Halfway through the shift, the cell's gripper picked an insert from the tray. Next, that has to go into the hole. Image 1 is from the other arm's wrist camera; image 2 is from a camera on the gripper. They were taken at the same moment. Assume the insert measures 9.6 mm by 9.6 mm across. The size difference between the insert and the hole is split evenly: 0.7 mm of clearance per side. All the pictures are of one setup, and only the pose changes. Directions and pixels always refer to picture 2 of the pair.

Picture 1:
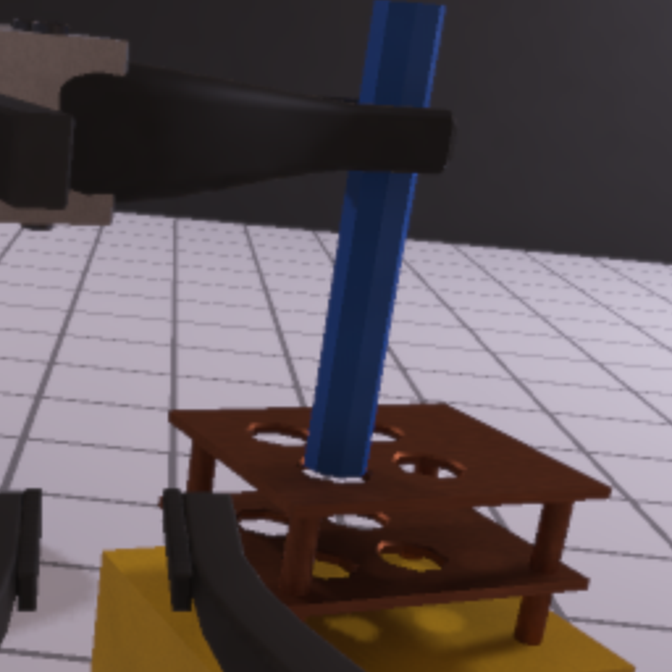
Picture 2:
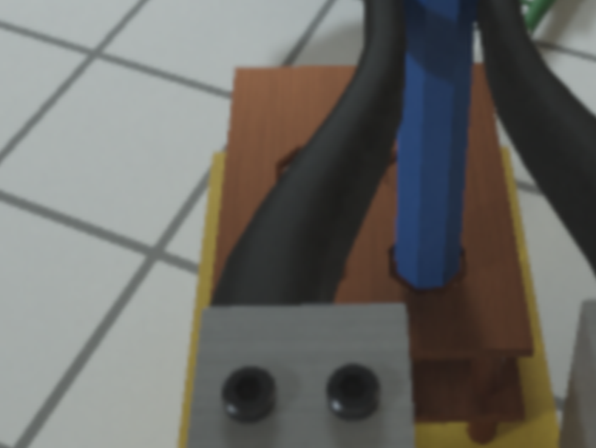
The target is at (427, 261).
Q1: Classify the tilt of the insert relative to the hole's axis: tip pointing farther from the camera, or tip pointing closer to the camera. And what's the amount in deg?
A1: 0°
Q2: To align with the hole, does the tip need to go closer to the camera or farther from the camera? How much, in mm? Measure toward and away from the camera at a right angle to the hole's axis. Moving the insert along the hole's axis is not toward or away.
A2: 0 mm
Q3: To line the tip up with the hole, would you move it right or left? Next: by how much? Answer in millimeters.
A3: 0 mm
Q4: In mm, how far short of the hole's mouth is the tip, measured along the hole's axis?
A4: 0 mm

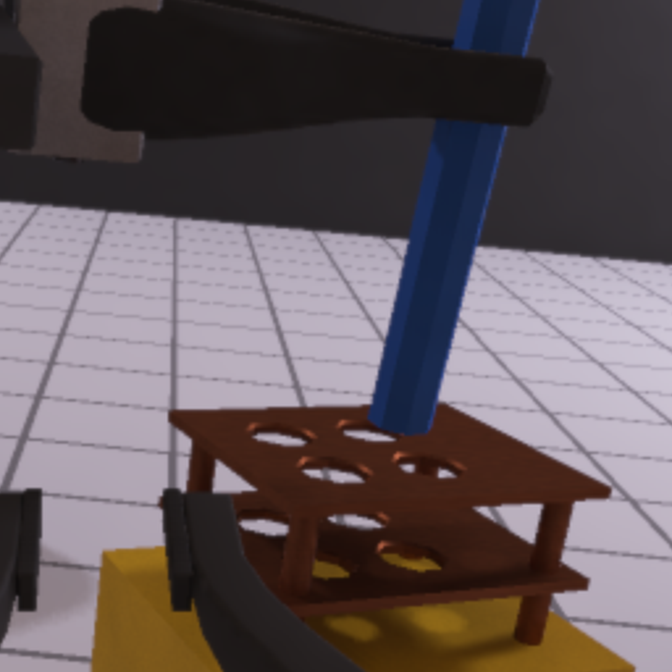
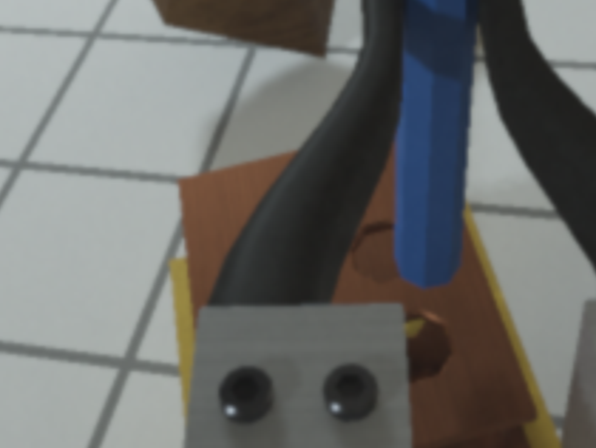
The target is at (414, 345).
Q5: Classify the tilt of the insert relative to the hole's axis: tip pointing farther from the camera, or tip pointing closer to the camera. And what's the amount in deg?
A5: 1° closer
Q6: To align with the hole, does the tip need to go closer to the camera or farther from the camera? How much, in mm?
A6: 8 mm closer
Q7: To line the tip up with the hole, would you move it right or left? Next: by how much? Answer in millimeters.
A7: 4 mm left
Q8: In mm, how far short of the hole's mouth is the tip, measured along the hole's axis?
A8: 9 mm

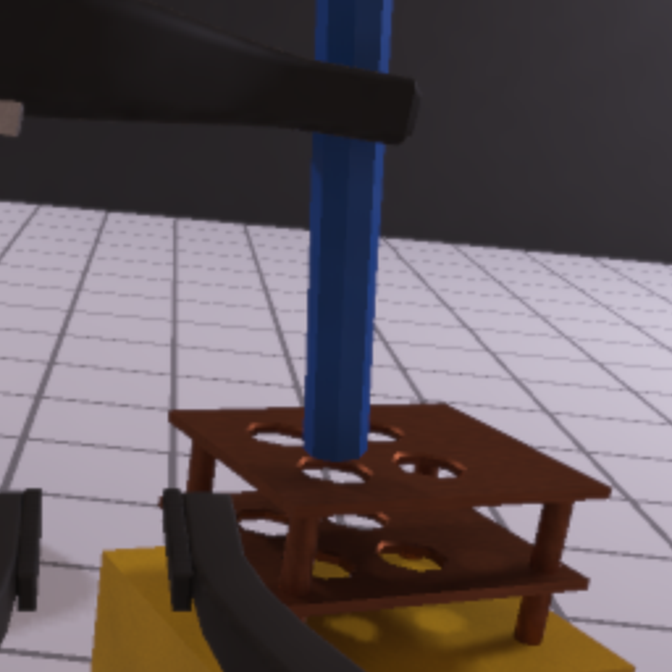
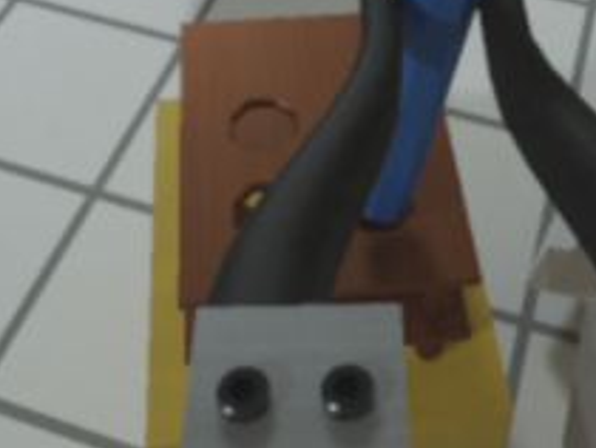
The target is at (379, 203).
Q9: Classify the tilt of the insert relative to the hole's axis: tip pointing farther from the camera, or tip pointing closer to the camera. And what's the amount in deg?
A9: 9° farther
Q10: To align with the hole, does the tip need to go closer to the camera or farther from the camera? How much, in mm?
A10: 1 mm farther
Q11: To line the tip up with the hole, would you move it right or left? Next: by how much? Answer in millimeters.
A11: 0 mm
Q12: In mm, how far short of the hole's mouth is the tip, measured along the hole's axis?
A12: 4 mm

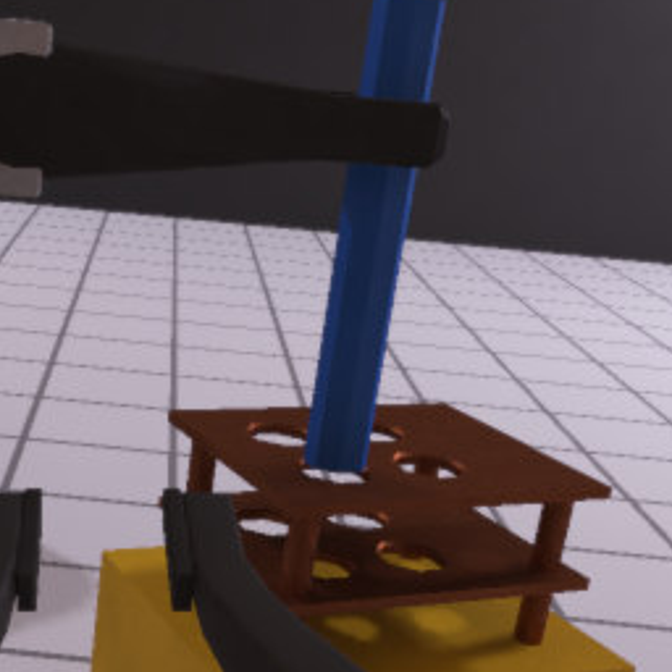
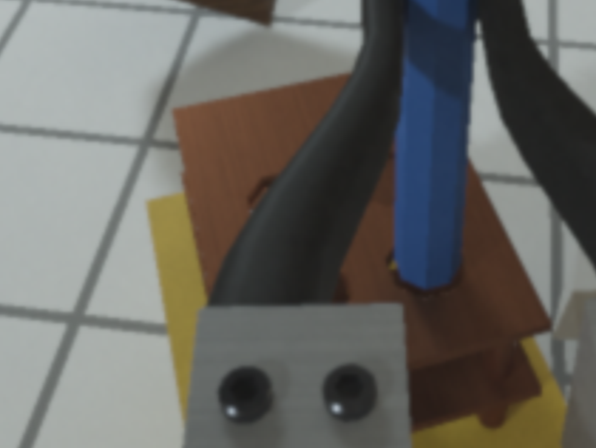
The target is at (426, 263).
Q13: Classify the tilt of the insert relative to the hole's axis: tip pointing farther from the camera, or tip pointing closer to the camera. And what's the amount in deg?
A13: 0°
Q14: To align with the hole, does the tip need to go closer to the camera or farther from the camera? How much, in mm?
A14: 0 mm
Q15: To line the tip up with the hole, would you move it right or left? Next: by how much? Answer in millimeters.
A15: 0 mm
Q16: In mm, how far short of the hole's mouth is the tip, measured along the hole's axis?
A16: 1 mm
